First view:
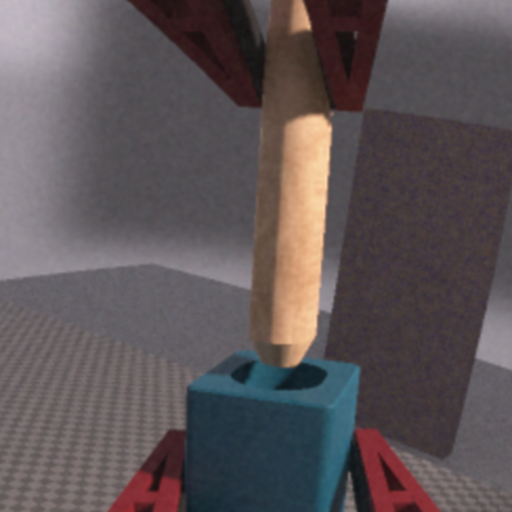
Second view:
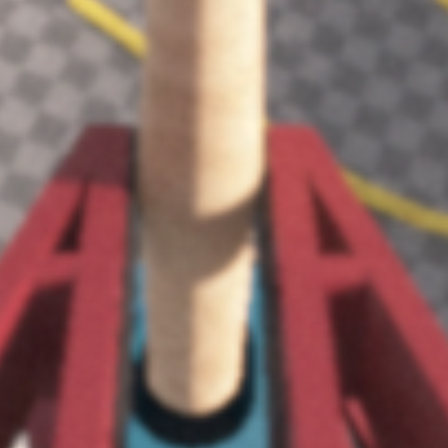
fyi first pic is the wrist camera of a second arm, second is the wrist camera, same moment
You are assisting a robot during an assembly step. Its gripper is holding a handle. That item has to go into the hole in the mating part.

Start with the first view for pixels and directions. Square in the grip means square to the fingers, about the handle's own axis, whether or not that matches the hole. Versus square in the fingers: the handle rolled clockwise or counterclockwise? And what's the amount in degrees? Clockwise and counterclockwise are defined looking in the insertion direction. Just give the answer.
0°
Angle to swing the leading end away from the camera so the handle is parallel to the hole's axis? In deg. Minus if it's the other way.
0
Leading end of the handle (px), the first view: (281, 360)
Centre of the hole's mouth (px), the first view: (280, 373)
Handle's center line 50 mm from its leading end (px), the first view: (303, 30)
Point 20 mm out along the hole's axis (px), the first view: (289, 243)
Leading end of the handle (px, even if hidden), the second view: (192, 364)
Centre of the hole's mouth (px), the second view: (192, 371)
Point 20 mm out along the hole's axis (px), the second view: (194, 296)
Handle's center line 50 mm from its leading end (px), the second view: (199, 124)
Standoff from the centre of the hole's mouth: 2.1 mm
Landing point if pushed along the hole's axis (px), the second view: (192, 371)
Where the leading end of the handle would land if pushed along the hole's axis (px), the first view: (280, 373)
